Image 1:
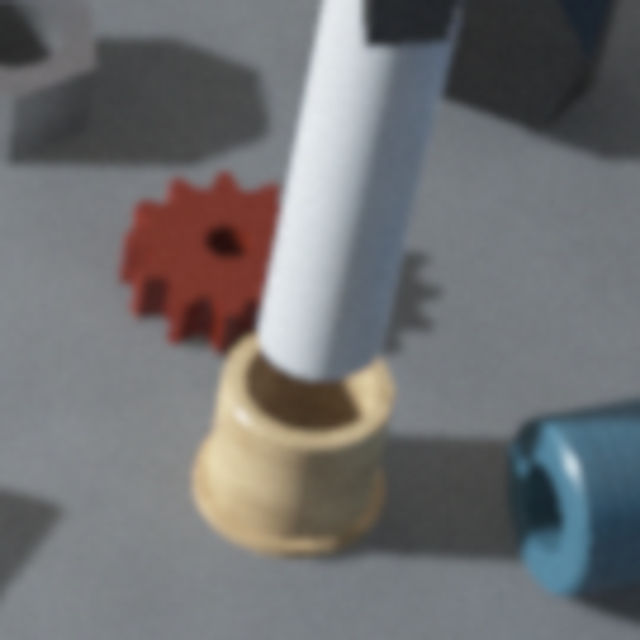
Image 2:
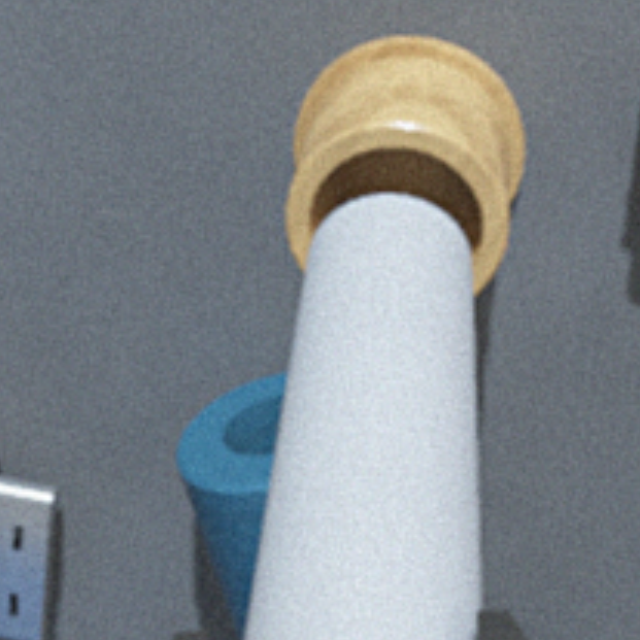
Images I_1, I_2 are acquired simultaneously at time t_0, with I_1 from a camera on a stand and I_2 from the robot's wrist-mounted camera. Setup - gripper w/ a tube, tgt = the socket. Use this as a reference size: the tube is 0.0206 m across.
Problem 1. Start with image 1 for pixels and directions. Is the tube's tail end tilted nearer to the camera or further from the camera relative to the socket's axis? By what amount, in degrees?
Further, 3°
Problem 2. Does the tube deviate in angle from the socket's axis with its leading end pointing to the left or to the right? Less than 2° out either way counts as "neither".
neither
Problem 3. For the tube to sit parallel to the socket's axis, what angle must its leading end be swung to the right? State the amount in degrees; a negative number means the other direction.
0
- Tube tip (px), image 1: (320, 338)
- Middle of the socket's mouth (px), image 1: (309, 384)
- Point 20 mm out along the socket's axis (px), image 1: (327, 302)
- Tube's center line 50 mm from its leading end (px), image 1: (370, 109)
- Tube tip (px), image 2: (389, 269)
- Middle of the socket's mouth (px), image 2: (395, 227)
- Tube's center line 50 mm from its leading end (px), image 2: (372, 521)
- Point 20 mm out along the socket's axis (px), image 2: (383, 302)
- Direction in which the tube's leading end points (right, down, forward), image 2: [0.08, -0.50, 0.86]
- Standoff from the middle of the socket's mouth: 11.3 mm
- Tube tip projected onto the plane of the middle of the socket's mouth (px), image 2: (395, 228)
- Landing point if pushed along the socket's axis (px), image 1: (311, 384)
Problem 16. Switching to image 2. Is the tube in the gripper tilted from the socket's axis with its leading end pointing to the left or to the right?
Left
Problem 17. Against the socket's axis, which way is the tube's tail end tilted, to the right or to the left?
Right
